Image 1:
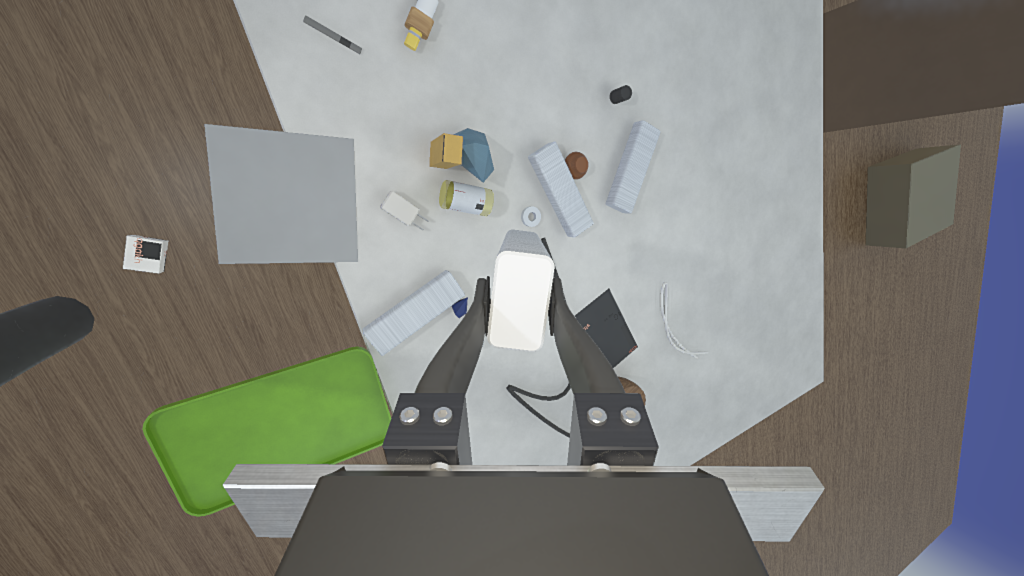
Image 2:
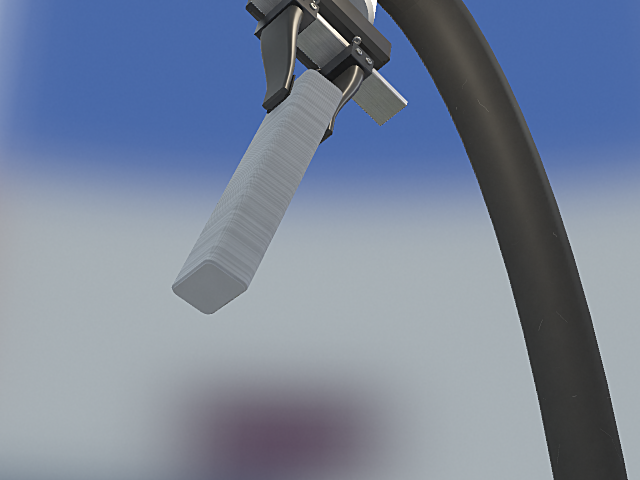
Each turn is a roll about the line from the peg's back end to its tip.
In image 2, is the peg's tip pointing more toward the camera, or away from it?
toward
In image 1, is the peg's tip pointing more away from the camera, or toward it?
away
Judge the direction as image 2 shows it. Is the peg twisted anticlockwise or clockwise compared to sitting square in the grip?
anticlockwise
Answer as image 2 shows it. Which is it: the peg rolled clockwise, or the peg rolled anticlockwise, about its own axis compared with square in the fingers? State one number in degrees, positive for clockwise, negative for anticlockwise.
-7.3
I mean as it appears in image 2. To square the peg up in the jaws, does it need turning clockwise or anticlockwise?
clockwise
